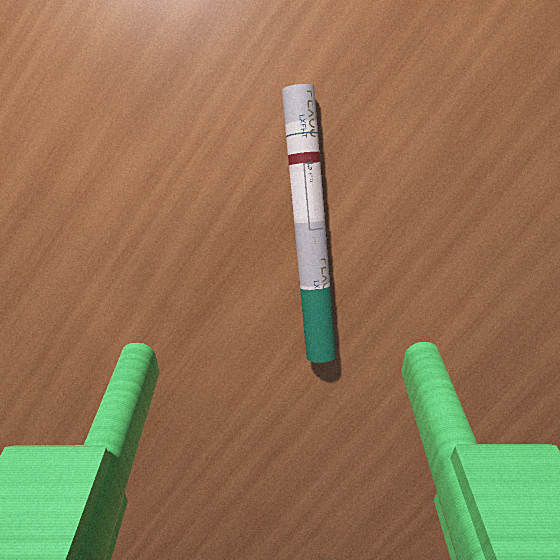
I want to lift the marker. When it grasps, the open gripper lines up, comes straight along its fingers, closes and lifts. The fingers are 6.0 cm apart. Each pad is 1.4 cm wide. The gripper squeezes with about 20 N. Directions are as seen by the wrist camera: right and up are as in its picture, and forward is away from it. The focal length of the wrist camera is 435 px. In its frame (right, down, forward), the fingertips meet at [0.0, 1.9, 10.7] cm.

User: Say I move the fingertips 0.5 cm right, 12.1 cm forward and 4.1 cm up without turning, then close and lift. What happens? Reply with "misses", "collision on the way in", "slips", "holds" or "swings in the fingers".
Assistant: holds

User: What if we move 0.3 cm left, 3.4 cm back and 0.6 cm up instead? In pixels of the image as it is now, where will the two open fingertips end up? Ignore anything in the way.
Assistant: [84, 362] and [438, 361]

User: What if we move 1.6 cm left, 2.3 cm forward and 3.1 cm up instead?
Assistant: [126, 241] and [326, 240]

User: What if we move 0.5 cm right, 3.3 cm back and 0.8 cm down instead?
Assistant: [136, 441] and [486, 440]
